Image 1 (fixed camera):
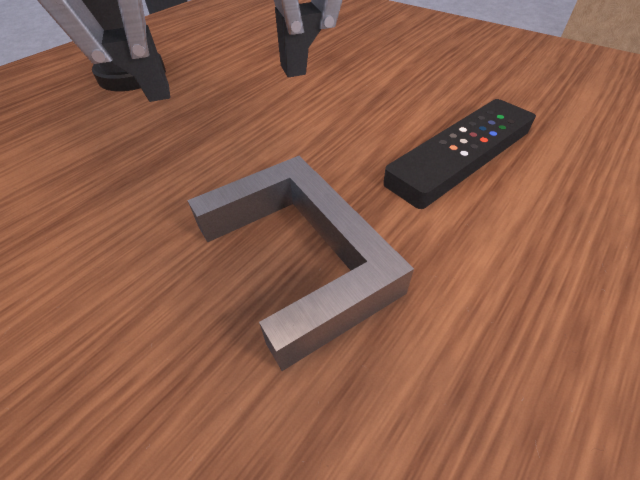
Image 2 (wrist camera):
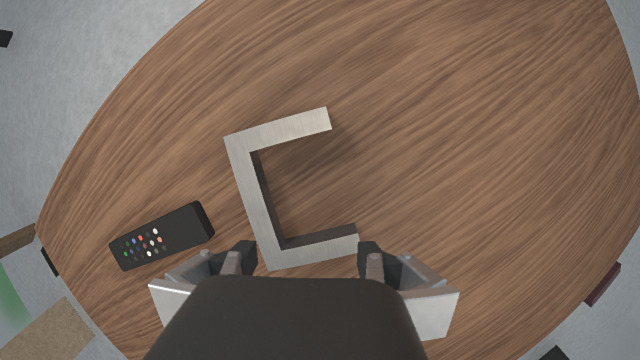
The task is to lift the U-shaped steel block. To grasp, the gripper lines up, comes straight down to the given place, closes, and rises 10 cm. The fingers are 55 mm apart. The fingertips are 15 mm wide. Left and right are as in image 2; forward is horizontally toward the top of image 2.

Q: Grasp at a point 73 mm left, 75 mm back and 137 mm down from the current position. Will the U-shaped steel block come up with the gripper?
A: No
